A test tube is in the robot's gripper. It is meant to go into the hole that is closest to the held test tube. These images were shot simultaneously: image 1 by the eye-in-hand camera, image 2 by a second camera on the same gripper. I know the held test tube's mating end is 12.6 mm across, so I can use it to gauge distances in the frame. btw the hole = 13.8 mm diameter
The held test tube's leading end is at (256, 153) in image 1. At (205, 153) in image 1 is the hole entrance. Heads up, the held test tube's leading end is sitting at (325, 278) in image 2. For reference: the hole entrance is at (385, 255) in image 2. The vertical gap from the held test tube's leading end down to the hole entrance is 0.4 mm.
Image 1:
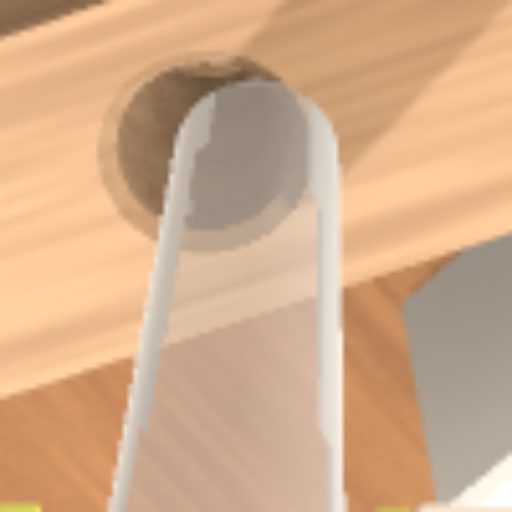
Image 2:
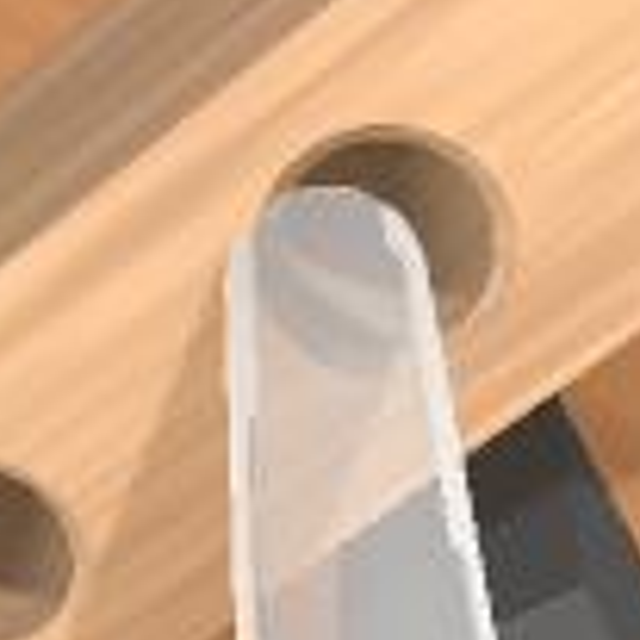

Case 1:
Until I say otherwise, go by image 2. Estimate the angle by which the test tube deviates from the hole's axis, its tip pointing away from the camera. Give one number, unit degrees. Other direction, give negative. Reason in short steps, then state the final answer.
If it were straight, the test tube would be seen about 22° from end-on
It's seen about 21° from end-on
Its back end leans 22 - 21 = 1° nearer to the camera, so its tip points further from the camera
So: +1
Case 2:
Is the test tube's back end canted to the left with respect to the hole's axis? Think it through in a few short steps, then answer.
Tip at (325, 278)
30 mm back along its center line: (348, 488)
If it were straight, that would be at (327, 495)
The difference has a component of 21.5 px to the right
At about 18.61 px/mm, that's 21.5 / 18.61 = 1.2 mm
Its back end leans asin(1.2 / 30) = 2° that way, so its tip points to the left
So: No
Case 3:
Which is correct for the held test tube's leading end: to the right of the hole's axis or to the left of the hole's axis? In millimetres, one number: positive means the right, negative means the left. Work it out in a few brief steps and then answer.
Tip at (325, 278), hole at (385, 255)
Gap along the axis ≈ 0.4 mm
Pushed straight in, it lands at (325, 276)
Its miss has a component of 60.4 px to the left
Scale that way ≈ 16.07 px/mm
Offset = 60.4 / 16.07 = 3.8 mm
So: -3.8
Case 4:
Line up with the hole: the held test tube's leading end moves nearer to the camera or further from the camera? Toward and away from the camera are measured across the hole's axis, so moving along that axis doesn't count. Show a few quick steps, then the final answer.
Image 2: tip at (325, 278), hole at (385, 255)
Image 1: tip at (256, 153), hole at (205, 153)
Let g be the gap along the axis, d the offset away from image 2's camera, and s the offset to the right in image 2
s ≈ -3.8 mm
In image 2 it looks 1.2 mm out along the axis: 0.37 g + 0.93 d + 0.03 s = 1.2
In image 1 it looks -0.1 mm out along the axis: 0.34 g - 0.91 d - 0.26 s = -0.1
Solving: g = 0.3 mm, d = 1.3 mm
So: Nearer
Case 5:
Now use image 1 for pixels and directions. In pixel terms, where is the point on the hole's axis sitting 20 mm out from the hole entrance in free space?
(202, 252)
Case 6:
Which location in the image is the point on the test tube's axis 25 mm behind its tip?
(246, 281)
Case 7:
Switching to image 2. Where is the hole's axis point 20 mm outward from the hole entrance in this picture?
(392, 391)
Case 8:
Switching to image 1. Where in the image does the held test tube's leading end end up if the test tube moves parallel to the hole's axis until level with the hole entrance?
(256, 152)
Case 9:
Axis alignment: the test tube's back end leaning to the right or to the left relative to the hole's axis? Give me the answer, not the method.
Left
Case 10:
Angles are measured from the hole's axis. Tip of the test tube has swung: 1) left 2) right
2
